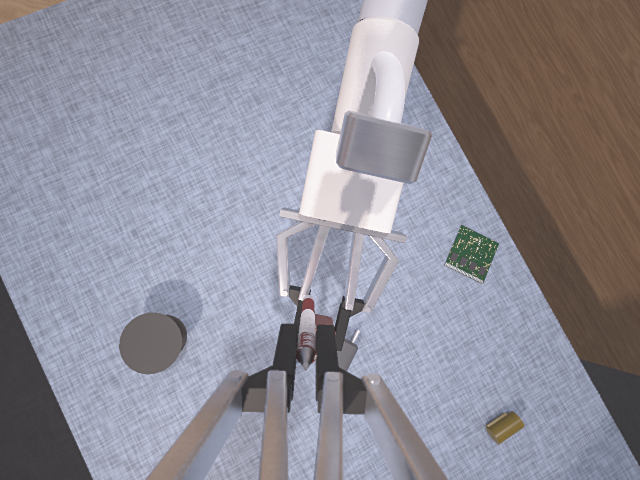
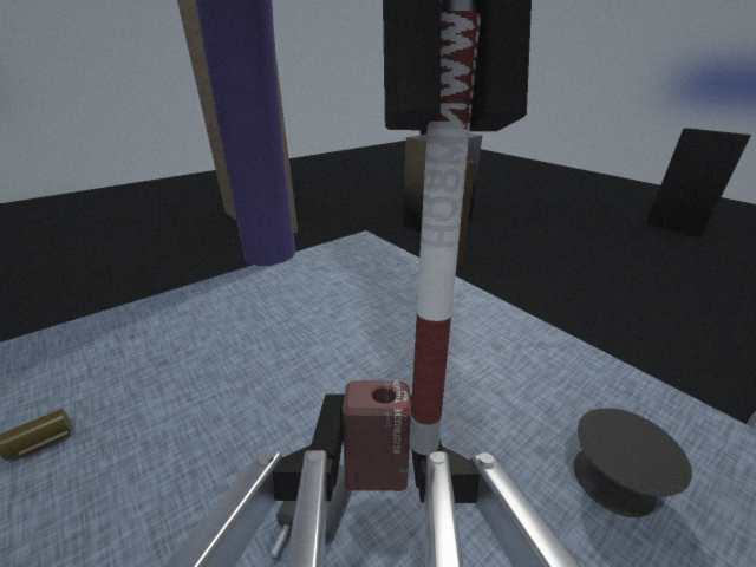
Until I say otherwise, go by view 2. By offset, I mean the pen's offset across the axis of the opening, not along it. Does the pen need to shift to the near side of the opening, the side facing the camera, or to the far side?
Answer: far
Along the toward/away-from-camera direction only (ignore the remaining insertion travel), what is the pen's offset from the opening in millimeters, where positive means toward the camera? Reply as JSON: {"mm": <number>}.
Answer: {"mm": 29.9}
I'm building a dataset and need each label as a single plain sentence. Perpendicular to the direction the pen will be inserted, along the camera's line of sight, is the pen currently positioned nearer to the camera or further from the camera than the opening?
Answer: It is positioned nearer to the camera.
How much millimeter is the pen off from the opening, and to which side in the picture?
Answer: 14.0 mm to the right
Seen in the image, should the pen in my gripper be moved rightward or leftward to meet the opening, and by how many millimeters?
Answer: Leftward, 14.0 mm
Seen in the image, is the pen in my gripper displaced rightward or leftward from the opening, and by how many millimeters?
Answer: Rightward, 14.0 mm
